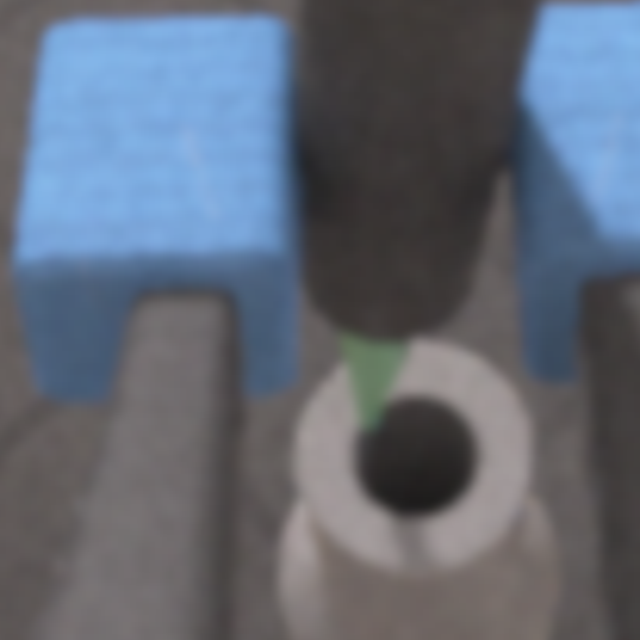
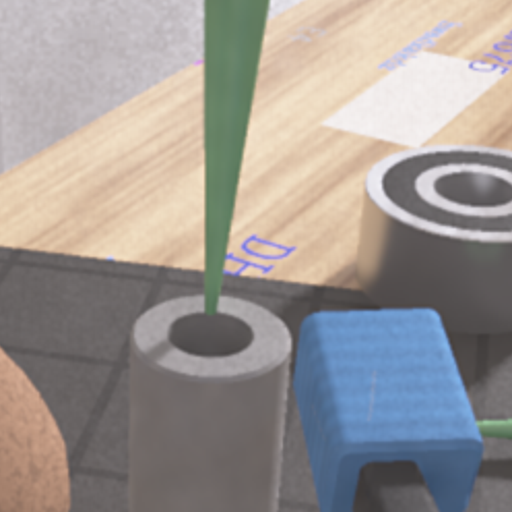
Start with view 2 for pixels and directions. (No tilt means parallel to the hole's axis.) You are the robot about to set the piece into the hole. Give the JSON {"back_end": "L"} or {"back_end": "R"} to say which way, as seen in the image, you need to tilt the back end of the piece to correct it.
{"back_end": "L"}
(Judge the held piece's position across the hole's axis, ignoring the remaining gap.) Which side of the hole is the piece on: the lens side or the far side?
the far side
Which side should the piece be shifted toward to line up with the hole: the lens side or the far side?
the lens side
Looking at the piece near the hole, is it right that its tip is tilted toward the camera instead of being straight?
No
